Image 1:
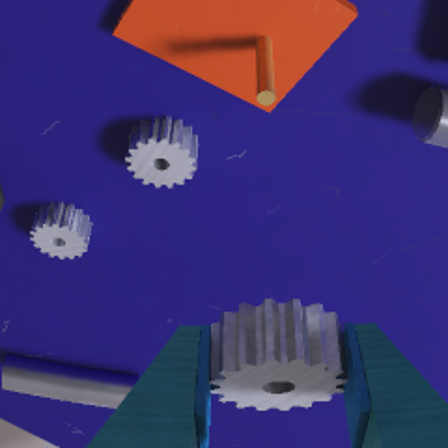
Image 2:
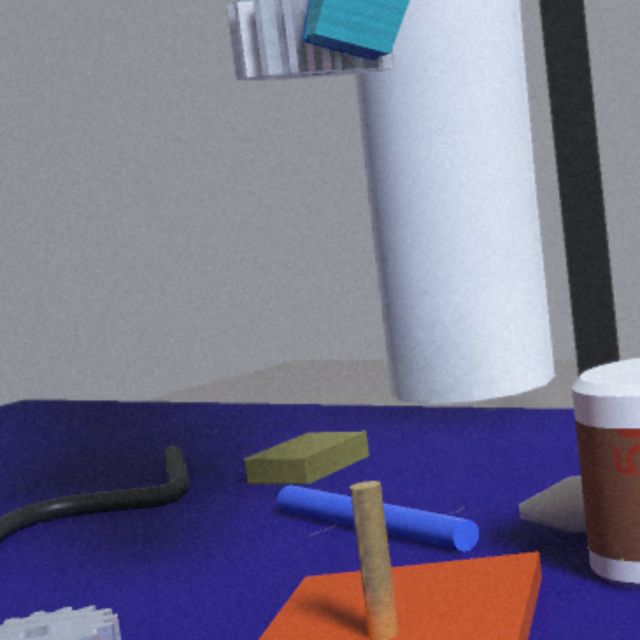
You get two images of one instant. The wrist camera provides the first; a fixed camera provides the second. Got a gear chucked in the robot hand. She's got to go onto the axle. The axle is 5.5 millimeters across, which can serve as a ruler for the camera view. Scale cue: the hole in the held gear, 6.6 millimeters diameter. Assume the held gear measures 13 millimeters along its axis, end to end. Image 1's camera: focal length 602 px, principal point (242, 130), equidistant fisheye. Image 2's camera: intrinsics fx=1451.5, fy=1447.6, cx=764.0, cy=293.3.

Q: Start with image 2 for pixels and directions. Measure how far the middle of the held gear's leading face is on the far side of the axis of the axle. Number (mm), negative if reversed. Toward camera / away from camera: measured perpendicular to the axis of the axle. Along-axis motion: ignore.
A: +0.1
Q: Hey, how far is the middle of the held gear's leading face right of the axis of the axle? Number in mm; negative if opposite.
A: +0.5
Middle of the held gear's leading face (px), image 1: (276, 331)
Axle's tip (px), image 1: (266, 98)
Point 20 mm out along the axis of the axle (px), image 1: (268, 146)
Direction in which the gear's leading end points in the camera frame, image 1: [0.00, -0.68, 0.73]
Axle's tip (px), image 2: (365, 485)
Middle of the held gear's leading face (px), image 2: (317, 74)
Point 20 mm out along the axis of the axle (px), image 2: (352, 379)
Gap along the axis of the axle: 75.6 mm
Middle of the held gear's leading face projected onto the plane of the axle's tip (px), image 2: (368, 484)
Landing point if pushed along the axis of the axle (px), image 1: (266, 96)
